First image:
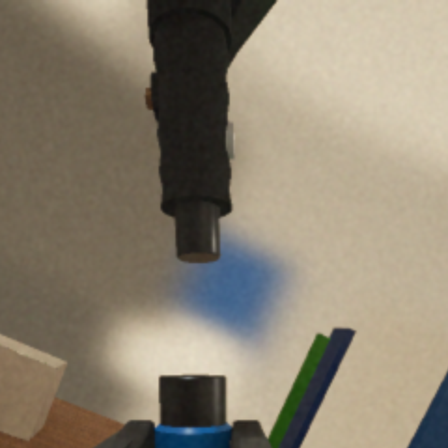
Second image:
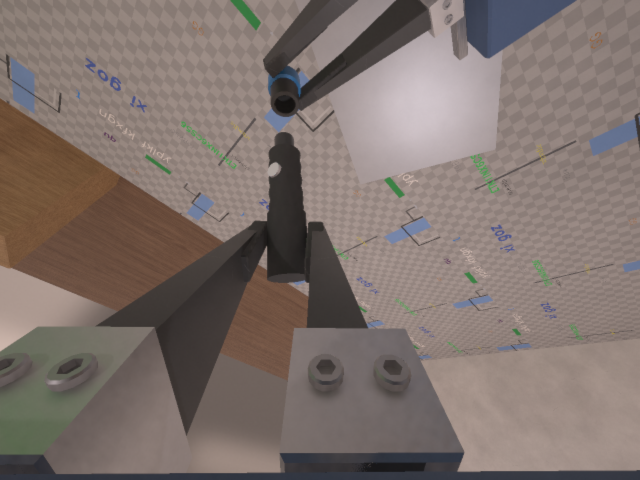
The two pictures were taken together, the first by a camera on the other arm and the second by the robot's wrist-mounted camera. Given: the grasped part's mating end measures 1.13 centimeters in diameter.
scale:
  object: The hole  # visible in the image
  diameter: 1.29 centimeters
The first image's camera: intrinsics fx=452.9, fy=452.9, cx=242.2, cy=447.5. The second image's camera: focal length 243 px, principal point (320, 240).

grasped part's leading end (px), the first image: (198, 258)
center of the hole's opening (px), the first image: (192, 375)
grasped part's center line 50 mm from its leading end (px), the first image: (190, 34)
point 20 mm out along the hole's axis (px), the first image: (190, 297)
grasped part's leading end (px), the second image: (284, 139)
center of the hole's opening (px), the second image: (285, 105)
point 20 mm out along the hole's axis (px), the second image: (286, 128)
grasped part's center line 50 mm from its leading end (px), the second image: (286, 216)
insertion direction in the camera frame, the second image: [-0.09, -0.92, 0.38]
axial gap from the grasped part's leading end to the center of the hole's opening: 30 mm
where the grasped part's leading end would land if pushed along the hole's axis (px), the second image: (282, 103)
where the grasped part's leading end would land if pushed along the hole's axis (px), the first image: (200, 375)

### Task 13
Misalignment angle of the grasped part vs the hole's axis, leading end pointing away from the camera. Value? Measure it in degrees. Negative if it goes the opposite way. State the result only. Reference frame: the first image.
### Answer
-2

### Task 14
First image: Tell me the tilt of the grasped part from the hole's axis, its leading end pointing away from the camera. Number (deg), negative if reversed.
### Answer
-2

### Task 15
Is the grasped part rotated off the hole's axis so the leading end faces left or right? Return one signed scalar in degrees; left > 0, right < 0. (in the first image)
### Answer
-1

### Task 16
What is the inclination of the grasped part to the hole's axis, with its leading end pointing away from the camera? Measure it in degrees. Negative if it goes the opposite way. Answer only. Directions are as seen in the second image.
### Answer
-2

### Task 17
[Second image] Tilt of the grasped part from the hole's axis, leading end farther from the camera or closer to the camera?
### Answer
closer
